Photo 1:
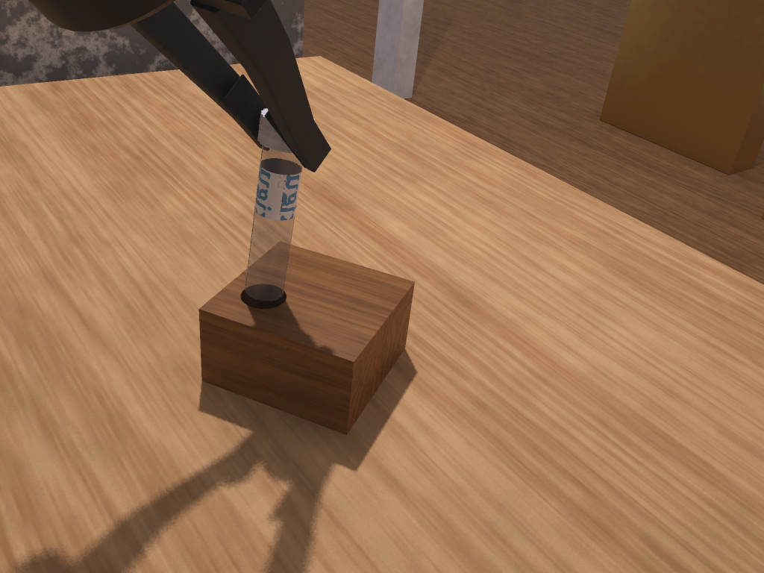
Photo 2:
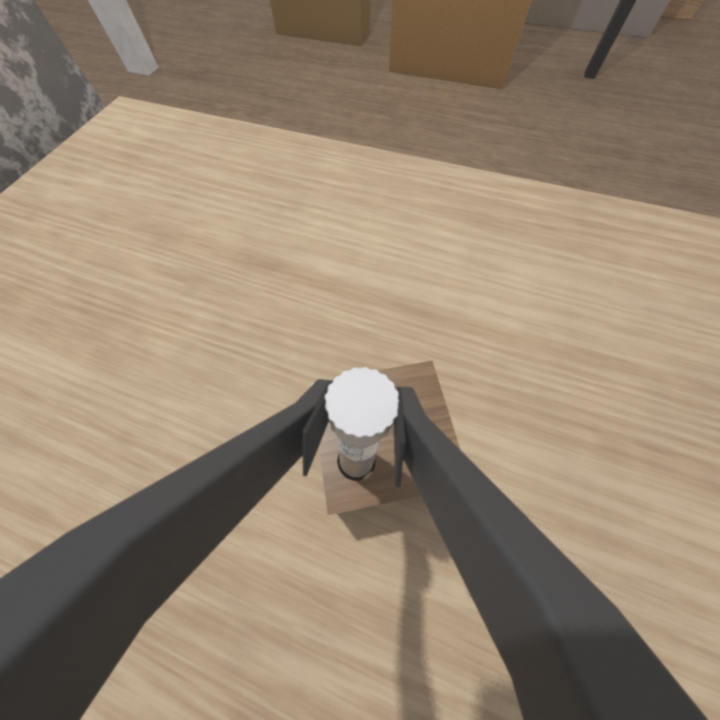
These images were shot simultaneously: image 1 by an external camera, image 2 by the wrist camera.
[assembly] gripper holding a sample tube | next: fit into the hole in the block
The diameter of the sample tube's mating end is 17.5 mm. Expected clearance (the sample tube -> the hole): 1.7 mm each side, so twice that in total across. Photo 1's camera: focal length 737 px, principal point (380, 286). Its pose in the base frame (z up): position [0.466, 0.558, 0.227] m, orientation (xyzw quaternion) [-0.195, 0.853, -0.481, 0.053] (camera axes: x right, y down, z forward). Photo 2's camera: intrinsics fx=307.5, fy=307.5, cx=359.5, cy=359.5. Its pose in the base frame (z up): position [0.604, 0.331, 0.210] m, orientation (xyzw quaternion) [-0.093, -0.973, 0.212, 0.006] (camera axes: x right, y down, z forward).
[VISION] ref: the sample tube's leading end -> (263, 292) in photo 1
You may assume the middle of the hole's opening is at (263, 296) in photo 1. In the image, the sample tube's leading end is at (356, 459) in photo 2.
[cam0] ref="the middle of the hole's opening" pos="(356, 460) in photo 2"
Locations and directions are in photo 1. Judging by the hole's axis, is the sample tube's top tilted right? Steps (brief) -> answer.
Bottom at (263, 292)
50 mm back along its center line: (277, 192)
If it were straight, that would be at (265, 192)
The difference has a component of 12.2 px right
At about 2.4 px/mm, that's 12.2 / 2.4 = 5.1 mm
Its top leans asin(5.1 / 50) = 6° that way, so its bottom points left
=> Yes
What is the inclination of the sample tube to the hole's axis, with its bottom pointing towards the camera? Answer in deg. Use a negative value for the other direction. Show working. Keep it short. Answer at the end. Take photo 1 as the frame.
Bottom at (263, 292)
50 mm back along its center line: (277, 192)
If it were straight, that would be at (265, 192)
The difference has a component of 1.6 px farther from the camera
At about 1.03 px/mm, that's 1.6 / 1.03 = 1.6 mm
Its top leans asin(1.6 / 50) = 2° that way, so its bottom points closer to the camera
=> +2
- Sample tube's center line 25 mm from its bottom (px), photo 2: (357, 448)
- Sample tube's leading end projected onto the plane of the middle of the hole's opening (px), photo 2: (356, 460)
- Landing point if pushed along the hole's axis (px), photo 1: (263, 296)
